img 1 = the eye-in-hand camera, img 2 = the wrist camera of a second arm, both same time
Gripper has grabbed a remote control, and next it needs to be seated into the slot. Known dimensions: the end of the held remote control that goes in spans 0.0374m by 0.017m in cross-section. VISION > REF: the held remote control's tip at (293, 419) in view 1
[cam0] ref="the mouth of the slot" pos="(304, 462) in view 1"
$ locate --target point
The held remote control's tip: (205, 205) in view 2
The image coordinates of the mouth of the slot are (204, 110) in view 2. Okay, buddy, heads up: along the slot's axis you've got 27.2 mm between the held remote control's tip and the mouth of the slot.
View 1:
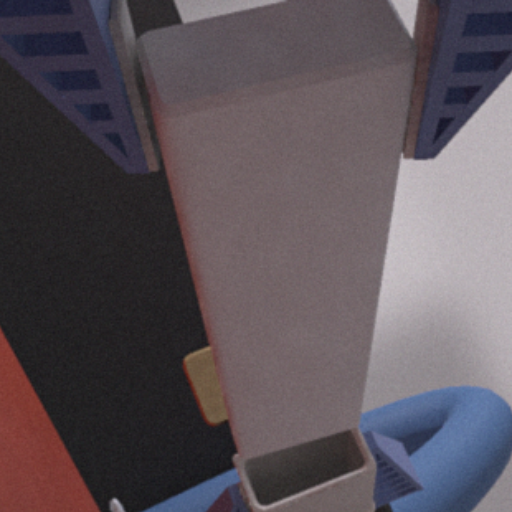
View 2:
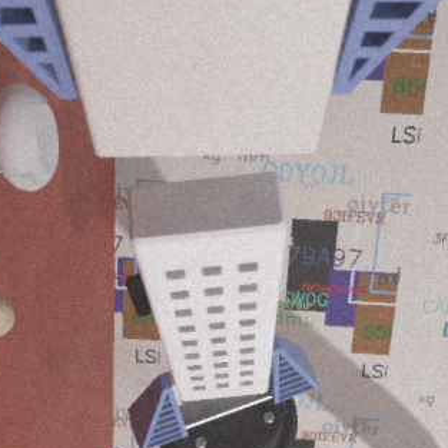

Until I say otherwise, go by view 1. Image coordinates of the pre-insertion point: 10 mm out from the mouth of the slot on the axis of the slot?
(302, 452)
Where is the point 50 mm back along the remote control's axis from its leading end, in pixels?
(289, 335)
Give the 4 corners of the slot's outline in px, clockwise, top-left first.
(241, 460), (346, 419), (367, 464), (259, 507)
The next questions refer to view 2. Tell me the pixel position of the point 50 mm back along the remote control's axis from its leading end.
(214, 296)
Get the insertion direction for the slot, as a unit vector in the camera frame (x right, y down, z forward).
[-0.01, -0.41, -0.91]
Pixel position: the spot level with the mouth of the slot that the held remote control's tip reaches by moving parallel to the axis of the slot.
(204, 128)
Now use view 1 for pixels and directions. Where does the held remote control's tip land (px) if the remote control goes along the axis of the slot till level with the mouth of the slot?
(298, 450)
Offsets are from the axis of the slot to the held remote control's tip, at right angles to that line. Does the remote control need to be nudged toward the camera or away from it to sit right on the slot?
Toward it
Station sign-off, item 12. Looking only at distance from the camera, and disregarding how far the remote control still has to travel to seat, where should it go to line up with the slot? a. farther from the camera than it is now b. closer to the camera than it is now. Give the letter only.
b
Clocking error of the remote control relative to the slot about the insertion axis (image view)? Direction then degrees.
CW 4 deg
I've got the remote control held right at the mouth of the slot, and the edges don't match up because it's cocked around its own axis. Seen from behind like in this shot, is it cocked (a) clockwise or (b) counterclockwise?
a
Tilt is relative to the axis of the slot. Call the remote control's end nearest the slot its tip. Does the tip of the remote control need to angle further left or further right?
Further right
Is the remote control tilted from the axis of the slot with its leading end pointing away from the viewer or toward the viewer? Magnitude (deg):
Toward, 1°
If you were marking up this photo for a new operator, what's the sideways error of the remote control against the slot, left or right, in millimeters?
Left, 1.2 mm
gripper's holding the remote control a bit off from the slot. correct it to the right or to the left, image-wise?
to the right
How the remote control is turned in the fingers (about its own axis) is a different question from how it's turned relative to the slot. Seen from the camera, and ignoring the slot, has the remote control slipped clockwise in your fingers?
No
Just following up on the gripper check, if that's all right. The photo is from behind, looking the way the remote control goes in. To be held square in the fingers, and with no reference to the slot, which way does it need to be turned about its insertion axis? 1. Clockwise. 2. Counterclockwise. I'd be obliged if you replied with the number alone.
1
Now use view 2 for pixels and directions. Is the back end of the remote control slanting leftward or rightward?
It slants rightward.
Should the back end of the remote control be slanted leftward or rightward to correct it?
It should be slanted leftward.
